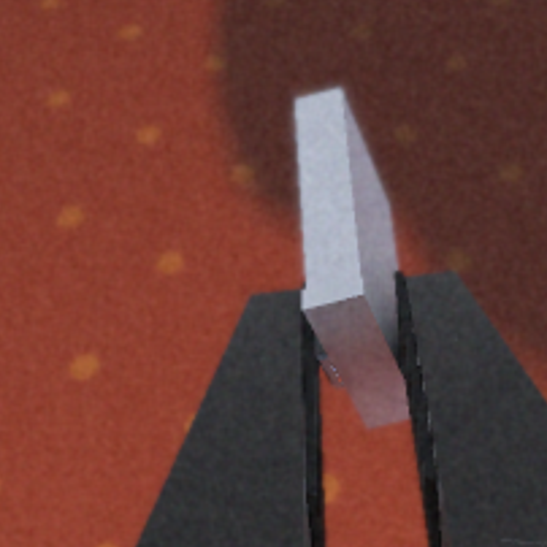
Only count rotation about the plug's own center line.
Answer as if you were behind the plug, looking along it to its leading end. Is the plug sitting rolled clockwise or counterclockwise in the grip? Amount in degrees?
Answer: counterclockwise, 12 degrees

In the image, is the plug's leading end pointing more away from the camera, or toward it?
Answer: away

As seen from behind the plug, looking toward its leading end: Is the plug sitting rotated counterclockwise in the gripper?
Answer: yes
